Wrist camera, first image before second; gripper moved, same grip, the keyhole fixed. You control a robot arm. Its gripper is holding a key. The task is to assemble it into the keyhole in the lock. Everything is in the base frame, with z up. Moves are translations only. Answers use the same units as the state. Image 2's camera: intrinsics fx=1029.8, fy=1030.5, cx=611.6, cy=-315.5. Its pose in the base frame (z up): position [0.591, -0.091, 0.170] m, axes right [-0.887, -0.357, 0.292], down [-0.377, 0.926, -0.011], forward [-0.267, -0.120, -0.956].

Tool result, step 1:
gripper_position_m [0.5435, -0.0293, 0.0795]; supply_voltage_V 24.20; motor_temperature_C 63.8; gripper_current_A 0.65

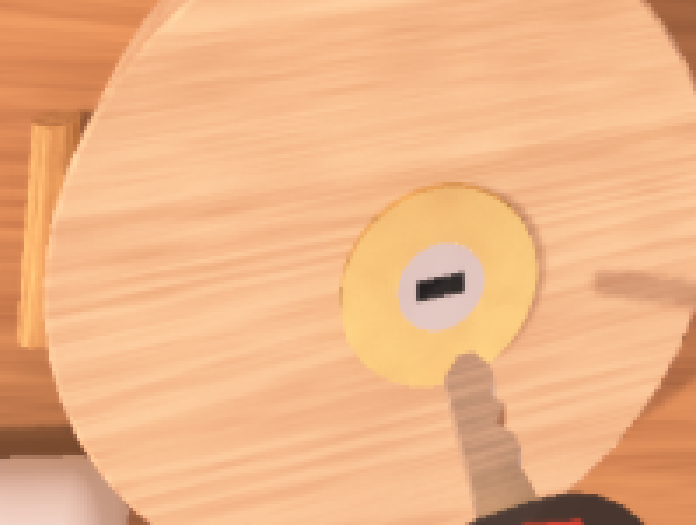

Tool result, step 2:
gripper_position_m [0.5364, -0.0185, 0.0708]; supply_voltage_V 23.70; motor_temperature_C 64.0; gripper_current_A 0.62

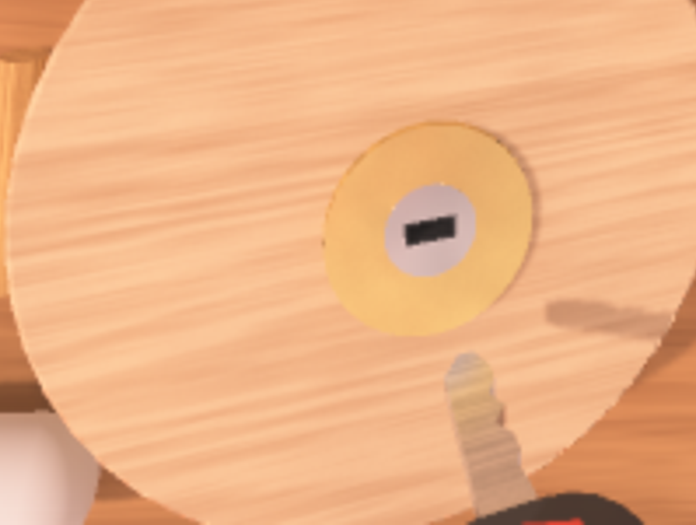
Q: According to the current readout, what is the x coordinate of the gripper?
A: 0.5364
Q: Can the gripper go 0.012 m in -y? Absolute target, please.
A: [0.5364, -0.0305, 0.0708]
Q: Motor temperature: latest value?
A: 64.0 C
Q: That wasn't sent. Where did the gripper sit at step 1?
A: [0.5435, -0.0293, 0.0795]
